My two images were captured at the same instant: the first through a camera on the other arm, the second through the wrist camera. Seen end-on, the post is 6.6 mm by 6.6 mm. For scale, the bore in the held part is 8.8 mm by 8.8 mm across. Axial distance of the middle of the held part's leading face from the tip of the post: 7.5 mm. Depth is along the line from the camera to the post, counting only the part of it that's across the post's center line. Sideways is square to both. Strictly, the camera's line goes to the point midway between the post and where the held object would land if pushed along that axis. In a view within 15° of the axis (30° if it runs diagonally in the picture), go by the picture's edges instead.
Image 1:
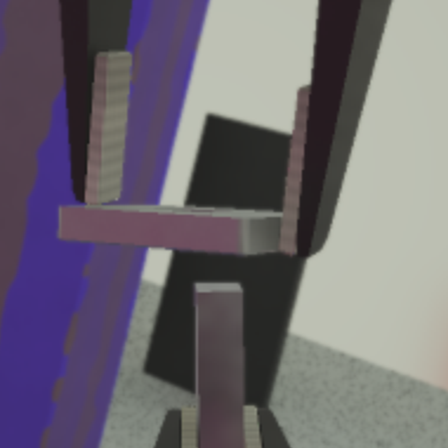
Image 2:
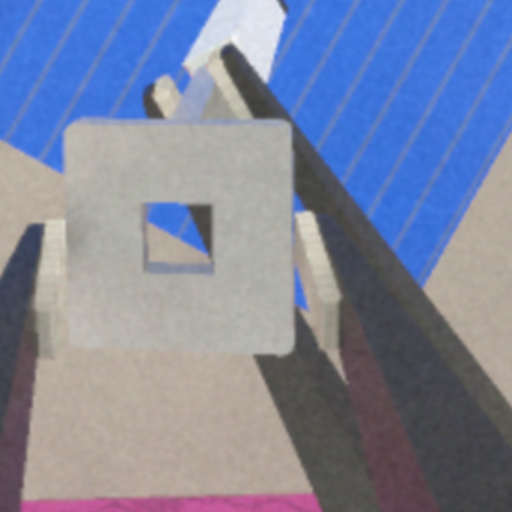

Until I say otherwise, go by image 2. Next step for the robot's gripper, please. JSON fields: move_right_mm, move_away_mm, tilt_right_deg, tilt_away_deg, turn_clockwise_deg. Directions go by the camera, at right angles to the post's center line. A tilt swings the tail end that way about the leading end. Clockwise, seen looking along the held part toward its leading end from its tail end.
{"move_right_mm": -2.6, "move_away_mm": -6.7, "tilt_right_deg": 1, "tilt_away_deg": 5, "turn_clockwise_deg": -30}
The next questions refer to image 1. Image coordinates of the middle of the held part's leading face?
(194, 243)
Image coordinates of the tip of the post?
(218, 287)
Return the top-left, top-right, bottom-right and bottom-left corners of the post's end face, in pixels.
(194, 283), (238, 282), (242, 291), (197, 292)
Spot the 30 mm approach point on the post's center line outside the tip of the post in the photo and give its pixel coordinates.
(215, 83)
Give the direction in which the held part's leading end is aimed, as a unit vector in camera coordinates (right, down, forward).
[-0.04, 1.00, -0.01]
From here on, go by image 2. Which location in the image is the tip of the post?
(189, 156)
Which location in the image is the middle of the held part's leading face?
(182, 228)
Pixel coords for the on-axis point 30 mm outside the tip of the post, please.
(154, 238)
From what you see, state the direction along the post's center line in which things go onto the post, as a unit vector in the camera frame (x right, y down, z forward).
[0.17, -0.13, 0.98]
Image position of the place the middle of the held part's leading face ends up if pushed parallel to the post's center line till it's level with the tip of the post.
(189, 208)
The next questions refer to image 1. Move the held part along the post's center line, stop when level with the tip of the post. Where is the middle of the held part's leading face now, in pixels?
(194, 296)
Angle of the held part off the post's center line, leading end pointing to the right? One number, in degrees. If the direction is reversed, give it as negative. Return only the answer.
-3
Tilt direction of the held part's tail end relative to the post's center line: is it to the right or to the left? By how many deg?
3° right
